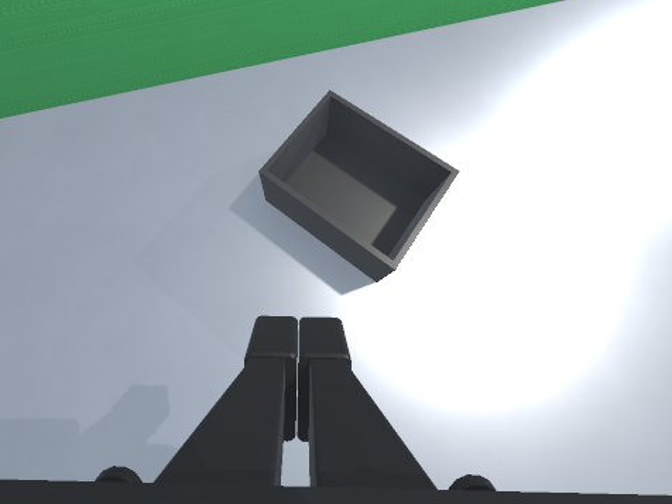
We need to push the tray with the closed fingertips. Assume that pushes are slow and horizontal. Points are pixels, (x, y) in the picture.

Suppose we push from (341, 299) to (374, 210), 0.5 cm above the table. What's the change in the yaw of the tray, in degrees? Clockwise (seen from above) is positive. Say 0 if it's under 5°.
-36
